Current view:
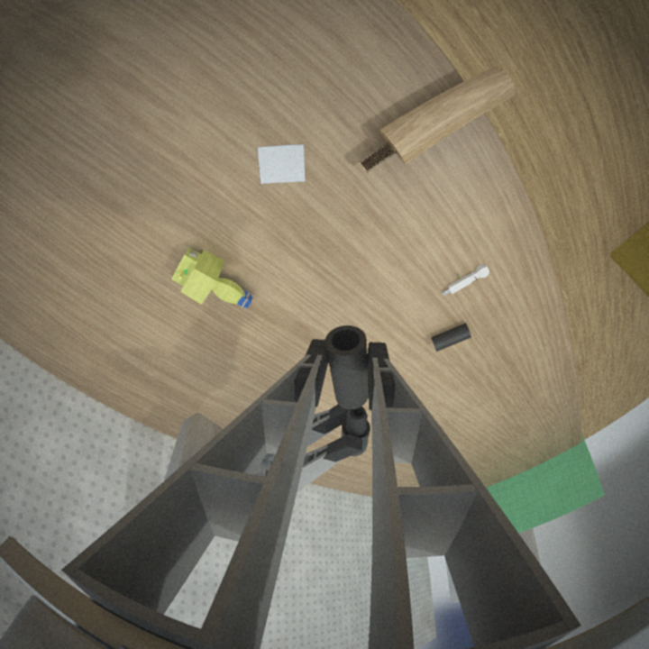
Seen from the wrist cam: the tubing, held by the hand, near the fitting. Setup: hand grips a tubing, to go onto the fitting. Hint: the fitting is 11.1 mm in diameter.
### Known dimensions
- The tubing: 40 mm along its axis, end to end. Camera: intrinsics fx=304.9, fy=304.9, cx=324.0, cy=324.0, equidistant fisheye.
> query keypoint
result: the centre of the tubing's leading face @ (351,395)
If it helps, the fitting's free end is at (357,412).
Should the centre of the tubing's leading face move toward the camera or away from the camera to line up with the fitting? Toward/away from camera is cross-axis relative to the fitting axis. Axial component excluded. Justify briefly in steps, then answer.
Leading end at (351,395), fitting at (357,412)
Gap along the axis ≈ 10.8 mm
Pushed straight on, it lands at (351,406)
Its miss has a component of 5.5 px away from the camera
Scale that way ≈ 1.65 px/mm
Offset = 5.5 / 1.65 = 3.3 mm
So: toward
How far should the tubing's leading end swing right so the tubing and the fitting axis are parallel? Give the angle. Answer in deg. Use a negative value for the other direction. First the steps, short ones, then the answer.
Leading end at (351,395)
30 mm back along its center line: (347,356)
If it were straight, that would be at (354,357)
The difference has a component of 6.7 px left
At about 2.38 px/mm, that's 6.7 / 2.38 = 2.8 mm
Its rear end leans asin(2.8 / 30) = 5° that way, so its leading end points right
So: -5
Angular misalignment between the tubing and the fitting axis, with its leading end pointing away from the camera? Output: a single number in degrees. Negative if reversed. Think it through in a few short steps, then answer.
If it were straight, the tubing would be seen about 32° from end-on
It's seen about 33° from end-on
Its rear end leans 33 - 32 = 1° away from the camera, so its leading end points toward the camera
So: -1
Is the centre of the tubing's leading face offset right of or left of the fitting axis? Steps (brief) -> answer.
Leading end at (351,395), fitting at (357,412)
Gap along the axis ≈ 10.8 mm
Pushed straight on, it lands at (351,406)
Its miss has a component of 7.1 px left
Scale that way ≈ 1.92 px/mm
Offset = 7.1 / 1.92 = 3.7 mm
So: left
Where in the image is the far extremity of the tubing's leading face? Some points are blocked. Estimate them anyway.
(353,381)
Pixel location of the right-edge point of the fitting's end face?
(366,412)
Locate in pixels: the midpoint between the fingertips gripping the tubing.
(348,352)
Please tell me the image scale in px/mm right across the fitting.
1.9
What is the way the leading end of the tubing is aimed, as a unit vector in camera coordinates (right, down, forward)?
[0.13, 0.72, 0.68]
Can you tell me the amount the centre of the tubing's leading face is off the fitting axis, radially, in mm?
5.0
